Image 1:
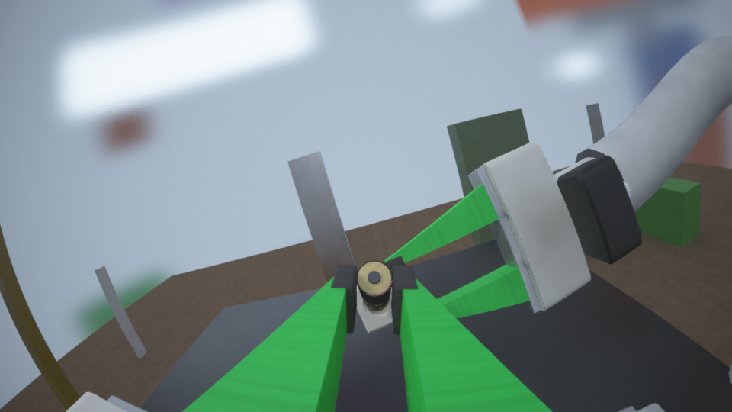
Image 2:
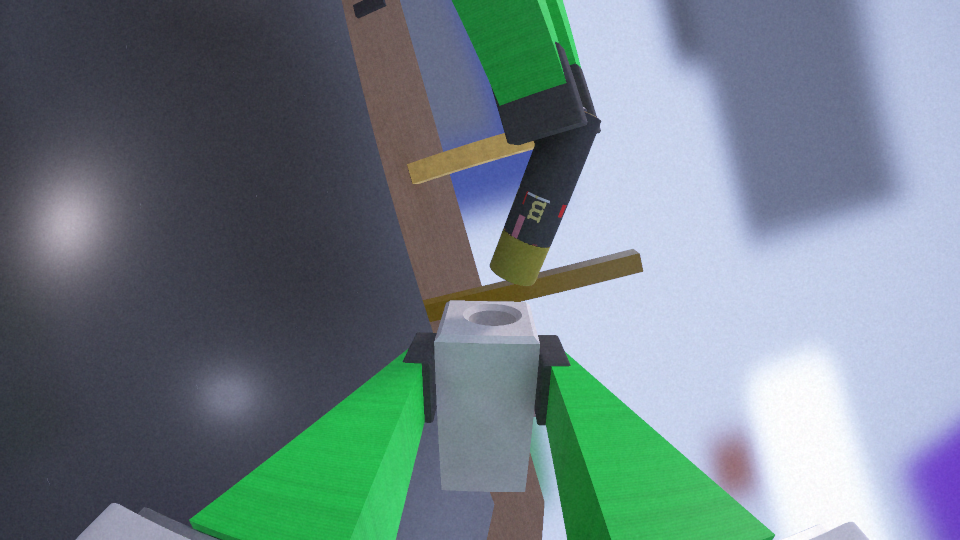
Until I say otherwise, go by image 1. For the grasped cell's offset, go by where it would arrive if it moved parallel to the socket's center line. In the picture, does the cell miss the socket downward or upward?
It misses upward in the picture.
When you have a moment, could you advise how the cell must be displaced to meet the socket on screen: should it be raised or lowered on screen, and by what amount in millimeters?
Lowered, 5 mm
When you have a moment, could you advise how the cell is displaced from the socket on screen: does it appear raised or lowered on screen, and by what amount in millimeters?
Raised, 5 mm
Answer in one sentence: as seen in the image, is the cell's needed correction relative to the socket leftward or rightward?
Its needed correction is rightward.
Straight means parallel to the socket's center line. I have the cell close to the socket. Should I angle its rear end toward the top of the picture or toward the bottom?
Bottom
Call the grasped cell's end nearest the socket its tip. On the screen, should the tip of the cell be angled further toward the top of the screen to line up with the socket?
Yes
